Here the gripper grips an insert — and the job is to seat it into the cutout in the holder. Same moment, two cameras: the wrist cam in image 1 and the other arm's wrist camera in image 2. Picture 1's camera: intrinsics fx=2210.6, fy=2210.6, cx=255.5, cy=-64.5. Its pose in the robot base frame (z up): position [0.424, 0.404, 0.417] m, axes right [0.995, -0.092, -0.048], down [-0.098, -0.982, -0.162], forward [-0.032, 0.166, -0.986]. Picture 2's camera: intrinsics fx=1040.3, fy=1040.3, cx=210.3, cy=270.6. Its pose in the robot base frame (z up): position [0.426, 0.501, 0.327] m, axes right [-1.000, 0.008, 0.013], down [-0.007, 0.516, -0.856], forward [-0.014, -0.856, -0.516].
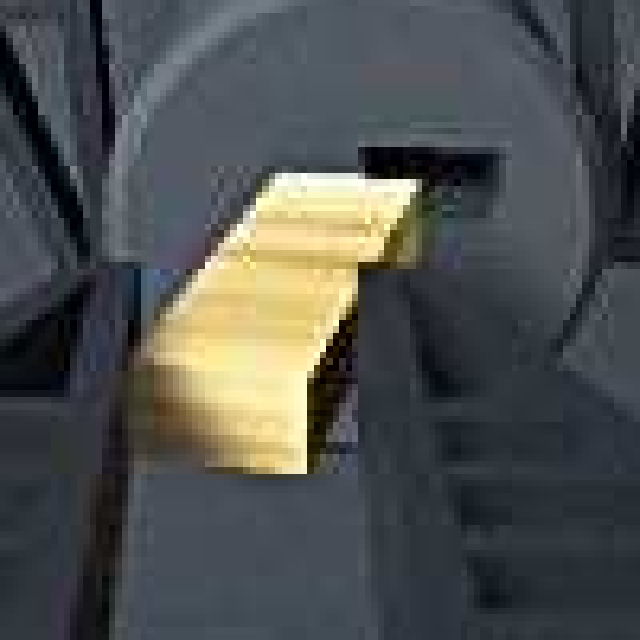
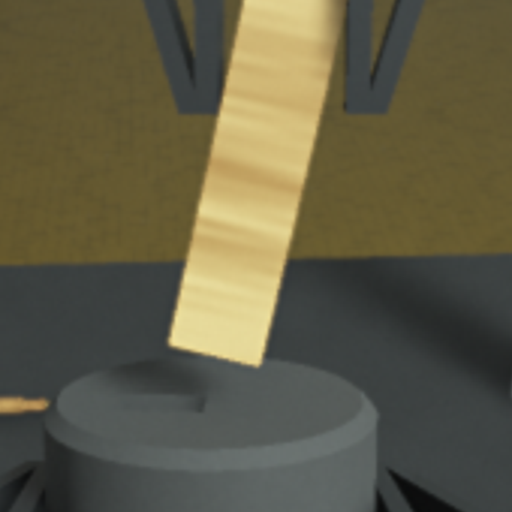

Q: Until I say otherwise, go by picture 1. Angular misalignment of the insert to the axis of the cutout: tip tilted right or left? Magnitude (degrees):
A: 12° right
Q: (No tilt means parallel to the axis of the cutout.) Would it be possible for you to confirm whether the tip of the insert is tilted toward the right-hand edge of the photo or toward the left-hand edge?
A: It is tilted toward the right-hand edge.
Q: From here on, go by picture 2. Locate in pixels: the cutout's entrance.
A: [159, 402]
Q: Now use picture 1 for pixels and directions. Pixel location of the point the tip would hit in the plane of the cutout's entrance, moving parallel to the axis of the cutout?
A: [344, 186]
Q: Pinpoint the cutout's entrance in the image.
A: [431, 186]
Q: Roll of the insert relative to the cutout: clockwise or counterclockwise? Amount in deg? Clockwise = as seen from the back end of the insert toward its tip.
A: 0°
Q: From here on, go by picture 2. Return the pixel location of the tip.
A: [216, 348]
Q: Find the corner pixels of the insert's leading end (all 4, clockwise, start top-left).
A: [175, 331], [261, 351], [259, 366], [169, 344]
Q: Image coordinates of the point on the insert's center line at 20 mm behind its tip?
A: [258, 168]
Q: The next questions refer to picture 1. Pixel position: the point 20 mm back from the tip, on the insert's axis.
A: [289, 305]
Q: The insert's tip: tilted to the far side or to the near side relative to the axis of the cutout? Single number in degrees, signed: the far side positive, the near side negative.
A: 4
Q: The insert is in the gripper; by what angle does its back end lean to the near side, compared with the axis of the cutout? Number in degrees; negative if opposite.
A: 4
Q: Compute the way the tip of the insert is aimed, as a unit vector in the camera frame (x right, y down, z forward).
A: [0.22, -0.16, 0.96]
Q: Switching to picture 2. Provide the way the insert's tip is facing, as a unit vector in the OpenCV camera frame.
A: [-0.21, 0.95, 0.23]
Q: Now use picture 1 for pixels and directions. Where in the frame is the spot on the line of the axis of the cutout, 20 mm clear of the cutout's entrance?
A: [457, 281]
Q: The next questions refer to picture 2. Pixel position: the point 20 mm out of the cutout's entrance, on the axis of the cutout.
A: [157, 221]
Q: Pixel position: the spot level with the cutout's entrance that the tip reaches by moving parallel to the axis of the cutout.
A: [216, 403]
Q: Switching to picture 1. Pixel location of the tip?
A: [348, 213]
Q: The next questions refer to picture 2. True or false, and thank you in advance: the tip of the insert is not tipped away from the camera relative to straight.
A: False
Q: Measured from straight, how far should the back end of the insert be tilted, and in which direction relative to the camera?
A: 3°, away from the camera
